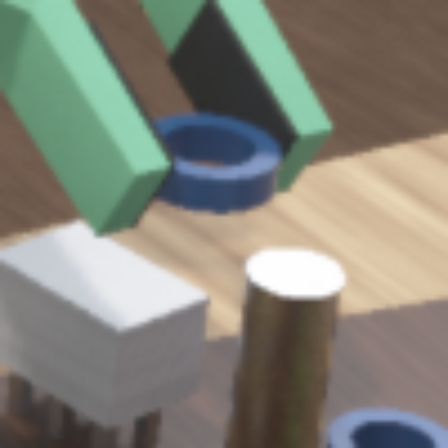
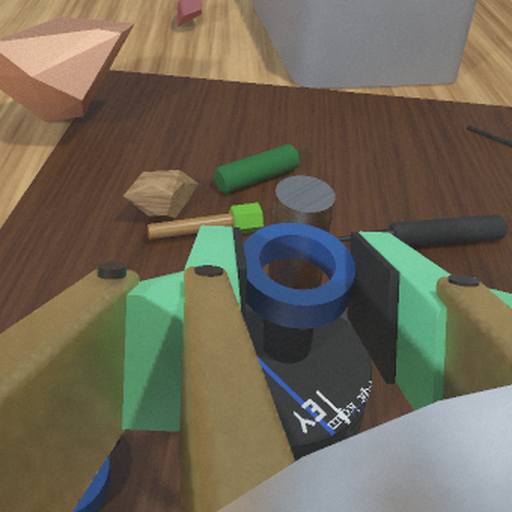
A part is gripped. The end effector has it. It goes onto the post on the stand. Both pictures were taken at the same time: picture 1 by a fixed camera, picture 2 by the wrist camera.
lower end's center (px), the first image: (205, 181)
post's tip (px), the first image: (295, 272)
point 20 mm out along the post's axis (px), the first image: (309, 170)
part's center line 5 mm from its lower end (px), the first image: (208, 157)
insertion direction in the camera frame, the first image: [-0.05, 0.90, 0.43]
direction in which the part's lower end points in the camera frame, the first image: [-0.05, 0.90, 0.43]
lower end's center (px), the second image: (294, 284)
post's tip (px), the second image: (305, 193)
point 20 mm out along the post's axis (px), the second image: (313, 132)
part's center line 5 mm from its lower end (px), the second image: (296, 268)
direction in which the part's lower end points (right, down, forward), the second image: [-0.03, 0.87, 0.50]
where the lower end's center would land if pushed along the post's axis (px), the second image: (294, 284)
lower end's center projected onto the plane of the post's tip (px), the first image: (204, 182)
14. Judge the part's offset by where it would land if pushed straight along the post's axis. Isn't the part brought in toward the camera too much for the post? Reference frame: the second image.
Yes
